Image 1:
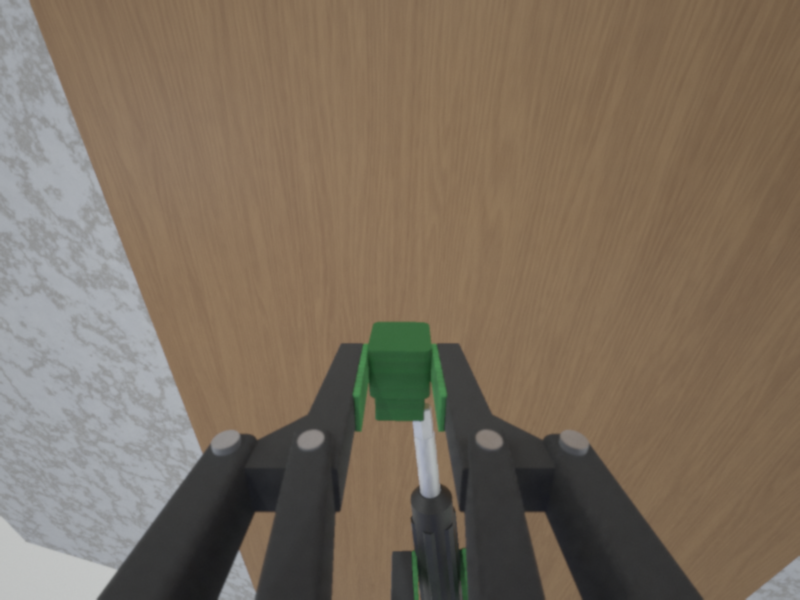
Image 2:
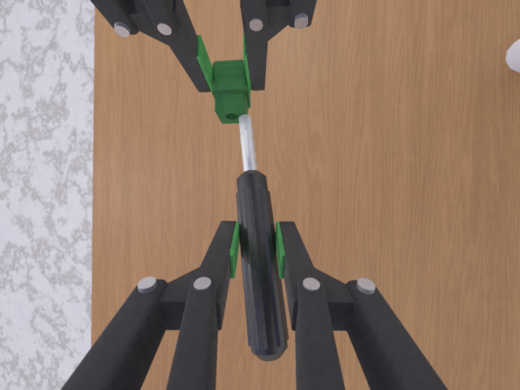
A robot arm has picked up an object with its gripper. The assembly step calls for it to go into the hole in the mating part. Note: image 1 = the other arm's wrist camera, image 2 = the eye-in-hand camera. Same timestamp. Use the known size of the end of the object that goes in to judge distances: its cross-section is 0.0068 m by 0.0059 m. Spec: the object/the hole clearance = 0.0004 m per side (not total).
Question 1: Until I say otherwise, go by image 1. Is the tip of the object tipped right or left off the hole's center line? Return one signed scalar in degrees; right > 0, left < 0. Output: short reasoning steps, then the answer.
Tip at [421, 406]
50 mm back along its center line: [435, 533]
If it were straight, that would be at [418, 514]
The difference has a component of 16.0 px right
At about 2.73 px/mm, that's 16.0 / 2.73 = 5.9 mm
Its tail end leans asin(5.9 / 50) = 7° that way, so its tip points left
=> -7

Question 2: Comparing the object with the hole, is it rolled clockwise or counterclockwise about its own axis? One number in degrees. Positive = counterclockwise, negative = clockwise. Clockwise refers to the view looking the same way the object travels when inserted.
9

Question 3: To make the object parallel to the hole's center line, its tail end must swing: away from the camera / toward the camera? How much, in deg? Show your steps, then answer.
Tip at [421, 406]
50 mm back along its center line: [435, 533]
If it were straight, that would be at [418, 514]
The difference has a component of 20.1 px toward the camera
At about 2.64 px/mm, that's 20.1 / 2.64 = 7.6 mm
Its tail end leans asin(7.6 / 50) = 9° that way, so its tip points away from the camera
=> 9° away

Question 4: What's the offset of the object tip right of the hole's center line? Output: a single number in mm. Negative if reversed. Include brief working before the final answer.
Tip at [421, 406], hole at [400, 404]
Gap along the axis ≈ 0.7 mm
Pushed straight in, it lands at [421, 404]
Its miss has a component of 20.9 px right
Scale that way ≈ 3.08 px/mm
Offset = 20.9 / 3.08 = 6.8 mm
=> 6.8
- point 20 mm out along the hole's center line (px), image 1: [400, 451]
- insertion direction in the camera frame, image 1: [0.00, -0.93, -0.36]
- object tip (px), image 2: [244, 117]
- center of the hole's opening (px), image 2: [232, 116]
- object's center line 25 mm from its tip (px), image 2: [249, 160]
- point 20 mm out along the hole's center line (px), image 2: [231, 153]
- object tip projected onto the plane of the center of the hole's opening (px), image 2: [244, 116]
